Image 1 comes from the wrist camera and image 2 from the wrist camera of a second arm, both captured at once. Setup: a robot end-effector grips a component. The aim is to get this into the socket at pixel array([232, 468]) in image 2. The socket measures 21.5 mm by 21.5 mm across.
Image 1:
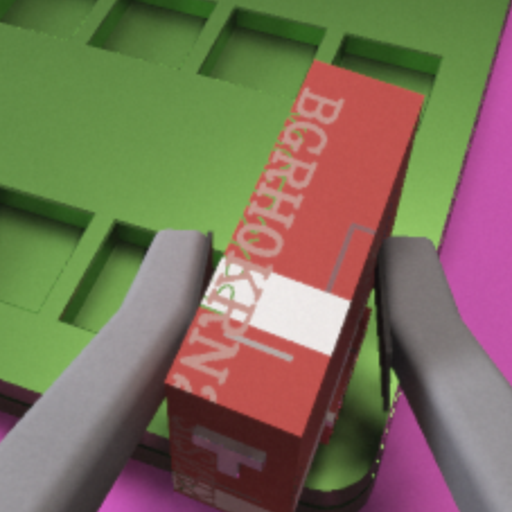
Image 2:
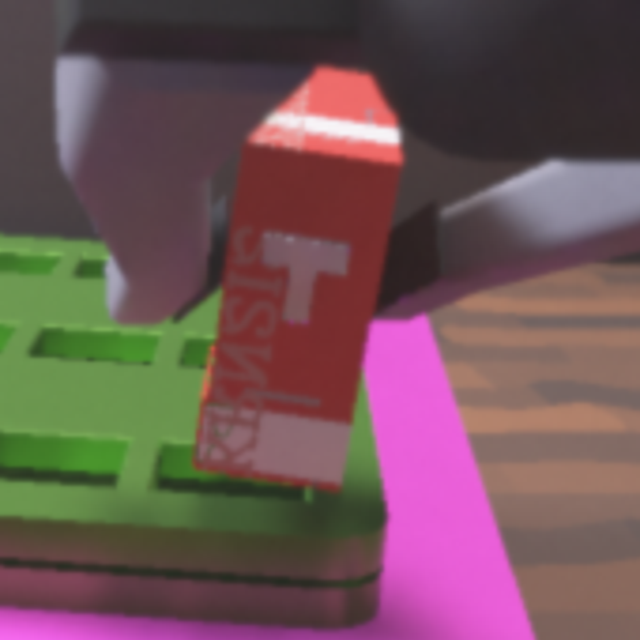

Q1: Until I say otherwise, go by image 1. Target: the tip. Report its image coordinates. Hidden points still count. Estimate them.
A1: [290, 368]

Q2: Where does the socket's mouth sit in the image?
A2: [282, 329]

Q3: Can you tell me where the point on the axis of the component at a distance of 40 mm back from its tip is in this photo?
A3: [306, 245]

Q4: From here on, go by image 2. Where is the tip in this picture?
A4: [267, 452]

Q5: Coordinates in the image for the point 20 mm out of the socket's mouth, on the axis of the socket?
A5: [241, 329]

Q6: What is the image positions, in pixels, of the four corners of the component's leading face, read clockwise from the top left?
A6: [205, 417], [335, 437], [334, 490], [195, 469]

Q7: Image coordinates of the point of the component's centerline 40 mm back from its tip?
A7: [316, 153]

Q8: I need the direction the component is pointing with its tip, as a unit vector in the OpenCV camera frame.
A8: [-0.13, 0.87, 0.47]

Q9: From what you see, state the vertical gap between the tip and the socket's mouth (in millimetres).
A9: 5.8 mm

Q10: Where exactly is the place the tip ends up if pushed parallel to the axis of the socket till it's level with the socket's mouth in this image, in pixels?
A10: [264, 493]

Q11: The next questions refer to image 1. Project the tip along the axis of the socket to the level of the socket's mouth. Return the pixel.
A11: [290, 385]

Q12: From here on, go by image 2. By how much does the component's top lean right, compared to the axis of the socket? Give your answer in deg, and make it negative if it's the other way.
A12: 4.5

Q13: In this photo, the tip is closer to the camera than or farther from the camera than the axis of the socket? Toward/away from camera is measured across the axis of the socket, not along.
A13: closer

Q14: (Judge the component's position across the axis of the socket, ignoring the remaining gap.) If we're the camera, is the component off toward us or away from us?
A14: toward us

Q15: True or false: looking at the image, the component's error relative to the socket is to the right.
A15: True

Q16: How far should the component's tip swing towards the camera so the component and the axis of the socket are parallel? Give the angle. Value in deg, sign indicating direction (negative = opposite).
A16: 4.0

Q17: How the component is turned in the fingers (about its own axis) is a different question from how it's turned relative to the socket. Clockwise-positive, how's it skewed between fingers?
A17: +18.6°
